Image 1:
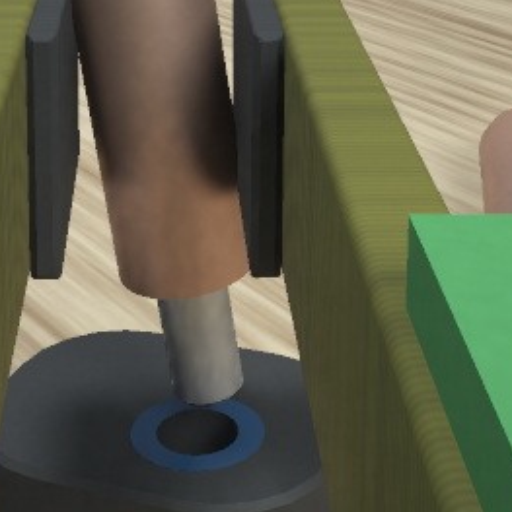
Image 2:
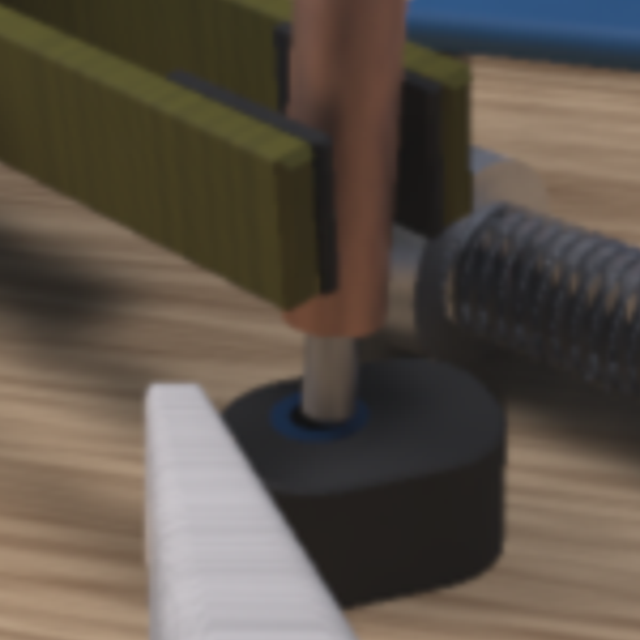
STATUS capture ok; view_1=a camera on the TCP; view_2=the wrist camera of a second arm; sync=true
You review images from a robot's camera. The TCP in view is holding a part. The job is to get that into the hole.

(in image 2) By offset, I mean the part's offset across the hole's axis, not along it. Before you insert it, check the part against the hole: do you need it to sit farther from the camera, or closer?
Farther
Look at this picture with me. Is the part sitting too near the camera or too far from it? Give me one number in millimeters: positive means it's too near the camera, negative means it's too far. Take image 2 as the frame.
+2.7 mm
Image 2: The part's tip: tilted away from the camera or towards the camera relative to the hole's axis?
towards
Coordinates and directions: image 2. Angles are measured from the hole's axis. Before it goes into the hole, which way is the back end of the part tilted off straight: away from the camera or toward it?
The back end is tilted 5.5° away from the camera.
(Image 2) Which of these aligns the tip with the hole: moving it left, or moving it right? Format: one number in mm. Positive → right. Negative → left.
-1.0
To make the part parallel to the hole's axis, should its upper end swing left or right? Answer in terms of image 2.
left
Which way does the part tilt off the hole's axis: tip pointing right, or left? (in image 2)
left
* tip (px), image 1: x=209, y=392
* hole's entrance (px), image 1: x=197, y=432
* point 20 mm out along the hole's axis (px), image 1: x=186, y=184
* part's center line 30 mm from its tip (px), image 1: x=147, y=27
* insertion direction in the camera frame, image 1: [0.04, 0.98, 0.19]
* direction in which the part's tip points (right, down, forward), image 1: [0.16, 0.96, 0.22]
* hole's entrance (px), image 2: x=319, y=415
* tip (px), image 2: x=328, y=415
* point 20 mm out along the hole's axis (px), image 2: x=314, y=241
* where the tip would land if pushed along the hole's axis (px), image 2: x=329, y=429
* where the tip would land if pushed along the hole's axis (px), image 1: x=210, y=411
